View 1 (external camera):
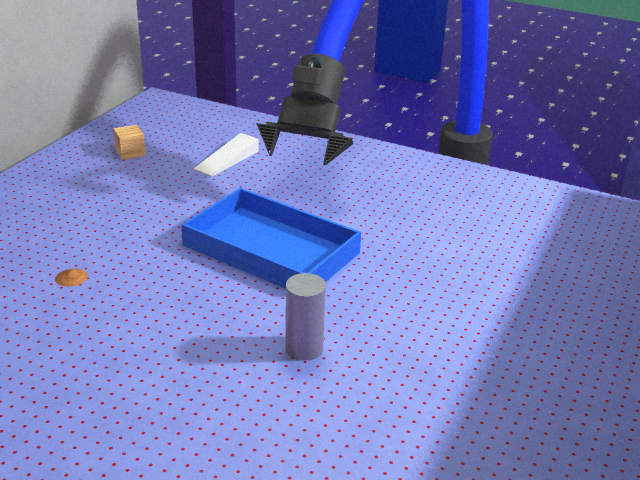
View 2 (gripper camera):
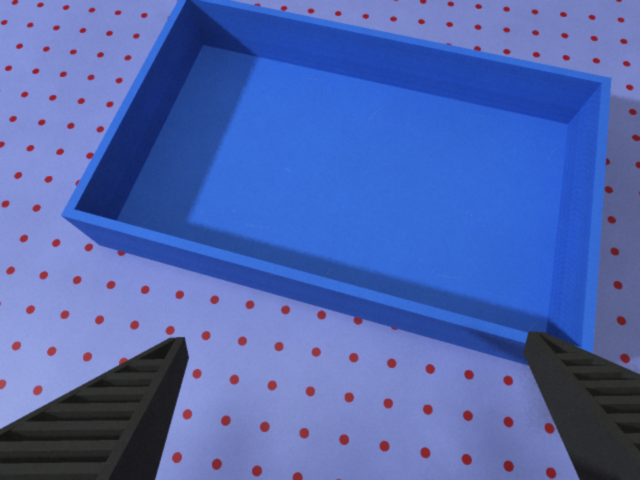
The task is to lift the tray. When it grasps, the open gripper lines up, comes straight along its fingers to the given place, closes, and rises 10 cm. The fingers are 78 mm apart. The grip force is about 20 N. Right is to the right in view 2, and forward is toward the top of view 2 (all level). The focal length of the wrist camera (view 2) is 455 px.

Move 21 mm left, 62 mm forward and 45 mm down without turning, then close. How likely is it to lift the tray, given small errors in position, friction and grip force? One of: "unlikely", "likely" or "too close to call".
unlikely
